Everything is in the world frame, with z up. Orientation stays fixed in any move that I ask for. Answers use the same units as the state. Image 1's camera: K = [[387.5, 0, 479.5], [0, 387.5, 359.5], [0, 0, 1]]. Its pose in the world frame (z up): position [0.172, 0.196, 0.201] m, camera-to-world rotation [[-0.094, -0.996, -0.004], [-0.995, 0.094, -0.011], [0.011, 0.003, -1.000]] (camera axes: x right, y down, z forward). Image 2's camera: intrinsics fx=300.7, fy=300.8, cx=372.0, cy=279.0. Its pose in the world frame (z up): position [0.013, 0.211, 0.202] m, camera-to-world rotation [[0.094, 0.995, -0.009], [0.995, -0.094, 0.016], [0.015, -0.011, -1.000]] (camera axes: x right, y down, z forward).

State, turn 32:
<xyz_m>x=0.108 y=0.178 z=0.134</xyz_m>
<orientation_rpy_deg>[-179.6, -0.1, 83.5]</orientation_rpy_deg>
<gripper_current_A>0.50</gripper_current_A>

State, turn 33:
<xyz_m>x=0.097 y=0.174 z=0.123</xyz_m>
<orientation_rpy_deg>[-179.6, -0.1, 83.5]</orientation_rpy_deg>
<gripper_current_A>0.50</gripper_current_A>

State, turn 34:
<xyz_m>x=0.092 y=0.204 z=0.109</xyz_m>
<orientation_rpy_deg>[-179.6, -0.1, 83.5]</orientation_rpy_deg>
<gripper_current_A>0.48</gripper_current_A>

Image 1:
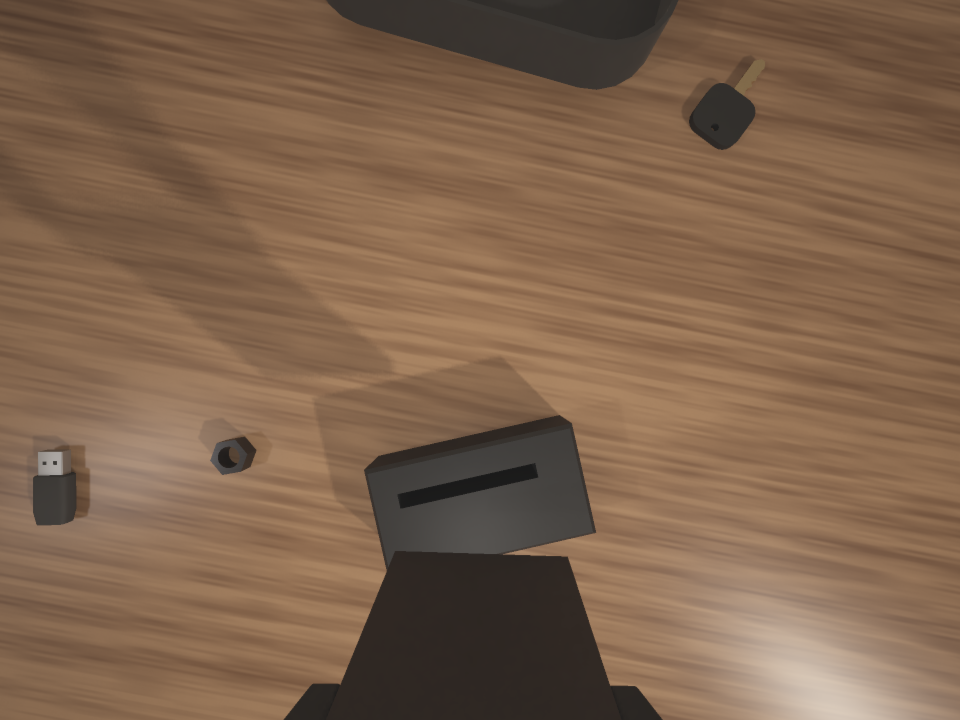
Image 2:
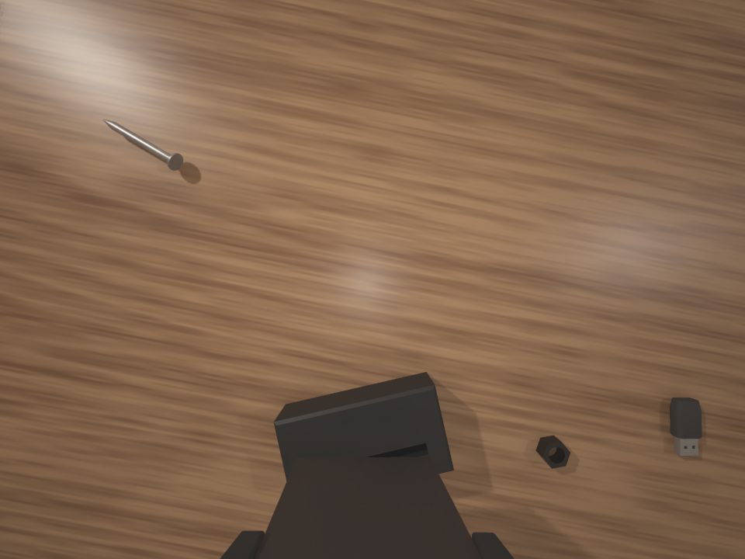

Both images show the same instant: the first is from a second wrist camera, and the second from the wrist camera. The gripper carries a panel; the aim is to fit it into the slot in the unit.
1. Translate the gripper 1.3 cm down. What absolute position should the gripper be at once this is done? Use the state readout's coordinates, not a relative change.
x=0.092 y=0.204 z=0.096
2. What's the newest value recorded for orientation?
[-179.6, -0.1, 83.5]
